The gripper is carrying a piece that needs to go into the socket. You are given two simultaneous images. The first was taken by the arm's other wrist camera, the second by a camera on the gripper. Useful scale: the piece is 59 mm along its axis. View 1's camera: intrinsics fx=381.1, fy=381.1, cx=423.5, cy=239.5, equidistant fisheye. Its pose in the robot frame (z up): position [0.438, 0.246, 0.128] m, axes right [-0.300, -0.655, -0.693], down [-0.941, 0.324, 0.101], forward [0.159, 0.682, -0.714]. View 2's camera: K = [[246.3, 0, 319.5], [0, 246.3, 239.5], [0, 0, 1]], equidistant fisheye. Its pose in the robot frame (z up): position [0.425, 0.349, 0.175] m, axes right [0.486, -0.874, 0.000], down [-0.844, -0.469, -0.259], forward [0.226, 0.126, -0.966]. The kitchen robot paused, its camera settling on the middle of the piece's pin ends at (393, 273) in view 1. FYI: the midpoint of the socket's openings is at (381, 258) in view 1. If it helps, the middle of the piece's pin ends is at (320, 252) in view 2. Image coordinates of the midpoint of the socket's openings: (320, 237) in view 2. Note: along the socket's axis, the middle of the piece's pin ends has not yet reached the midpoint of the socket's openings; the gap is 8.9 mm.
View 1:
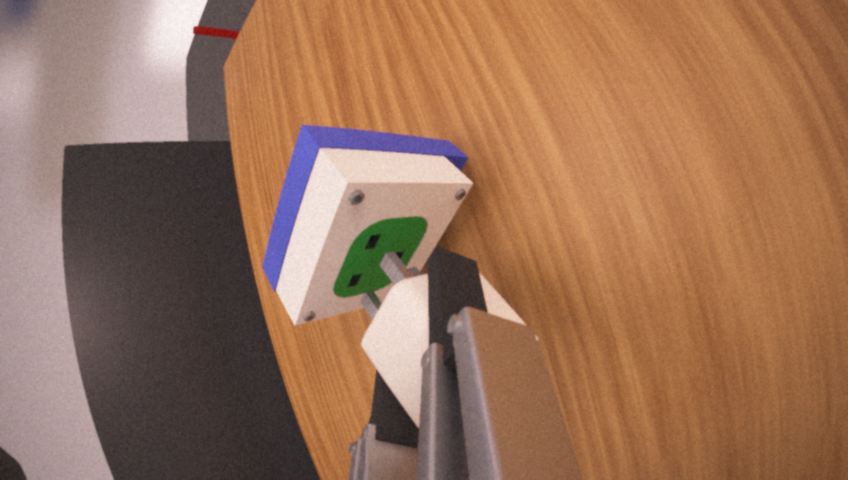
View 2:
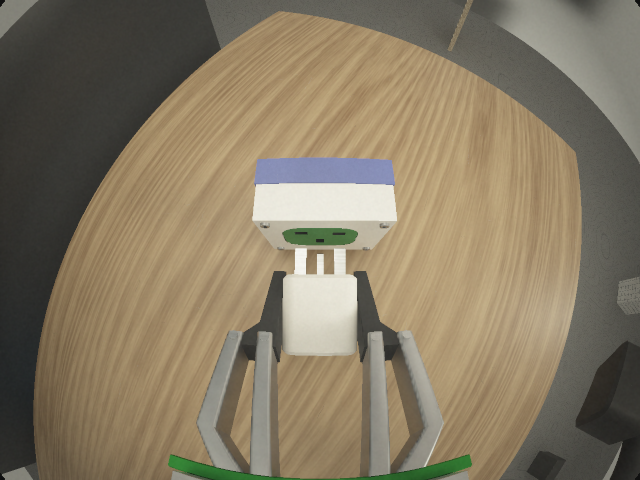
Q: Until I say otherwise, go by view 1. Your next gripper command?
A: It's lined up and straight, so push it straight in.
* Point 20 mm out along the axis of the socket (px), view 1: (408, 293)
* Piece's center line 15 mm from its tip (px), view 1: (414, 300)
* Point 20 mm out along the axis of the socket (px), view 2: (320, 270)
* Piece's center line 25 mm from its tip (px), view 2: (320, 293)
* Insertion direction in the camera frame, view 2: [0.00, -0.97, 0.26]
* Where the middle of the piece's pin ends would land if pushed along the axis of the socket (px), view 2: (320, 238)
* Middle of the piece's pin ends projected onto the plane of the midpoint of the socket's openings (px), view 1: (382, 258)
